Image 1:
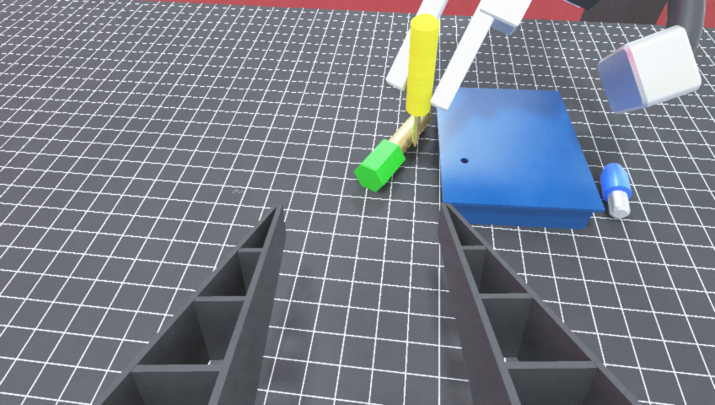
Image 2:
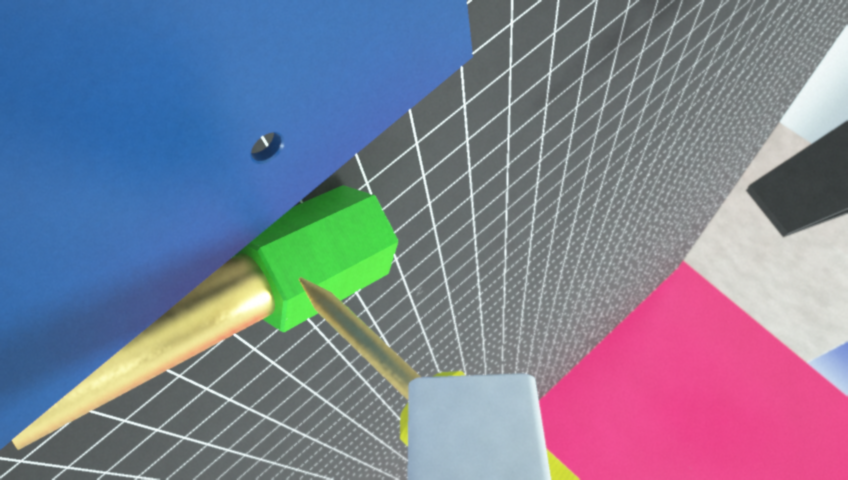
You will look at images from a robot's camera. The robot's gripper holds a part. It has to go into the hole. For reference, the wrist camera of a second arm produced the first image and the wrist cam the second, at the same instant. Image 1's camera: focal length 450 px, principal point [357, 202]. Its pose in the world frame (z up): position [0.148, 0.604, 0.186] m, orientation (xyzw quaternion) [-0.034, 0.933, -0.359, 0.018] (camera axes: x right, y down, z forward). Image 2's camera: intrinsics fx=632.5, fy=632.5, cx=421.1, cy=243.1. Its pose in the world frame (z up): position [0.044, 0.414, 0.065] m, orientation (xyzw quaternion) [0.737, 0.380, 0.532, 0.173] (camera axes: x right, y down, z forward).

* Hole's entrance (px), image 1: [464, 160]
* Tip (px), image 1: [414, 146]
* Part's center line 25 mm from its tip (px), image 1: [417, 112]
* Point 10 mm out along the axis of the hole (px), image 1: [467, 146]
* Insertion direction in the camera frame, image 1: [0.01, 0.67, 0.74]
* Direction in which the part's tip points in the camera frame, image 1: [0.04, 0.61, 0.80]
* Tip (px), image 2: [300, 278]
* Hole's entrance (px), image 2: [267, 148]
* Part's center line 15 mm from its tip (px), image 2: [367, 343]
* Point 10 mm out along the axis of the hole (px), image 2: [318, 202]
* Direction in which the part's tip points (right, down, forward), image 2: [-0.72, -0.61, 0.34]
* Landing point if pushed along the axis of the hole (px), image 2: [293, 270]
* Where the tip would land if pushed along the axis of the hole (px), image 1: [414, 149]
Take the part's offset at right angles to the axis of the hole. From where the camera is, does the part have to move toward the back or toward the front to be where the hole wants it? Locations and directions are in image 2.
front
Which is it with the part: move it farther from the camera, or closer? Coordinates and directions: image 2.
Move it closer to the camera, 27.0 mm.
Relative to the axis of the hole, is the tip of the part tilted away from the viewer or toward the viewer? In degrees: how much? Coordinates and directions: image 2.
Toward, 2°
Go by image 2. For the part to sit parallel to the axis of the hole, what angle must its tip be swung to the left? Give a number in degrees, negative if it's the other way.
-5
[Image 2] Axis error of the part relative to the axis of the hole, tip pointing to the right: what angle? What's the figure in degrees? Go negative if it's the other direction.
-5
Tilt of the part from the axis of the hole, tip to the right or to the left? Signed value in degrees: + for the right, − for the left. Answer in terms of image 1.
1
